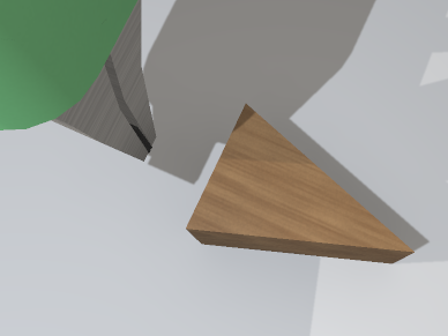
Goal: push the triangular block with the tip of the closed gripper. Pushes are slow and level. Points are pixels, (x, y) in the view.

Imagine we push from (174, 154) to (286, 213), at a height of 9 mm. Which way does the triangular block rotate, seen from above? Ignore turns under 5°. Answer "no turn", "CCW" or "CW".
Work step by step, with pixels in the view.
In the view, it goes mostly right.
The center of mass is at (281, 205).
The push's line passes through the center of mass.
Pushing right, through the center of mass, slides it with almost no turn.
Answer: no turn
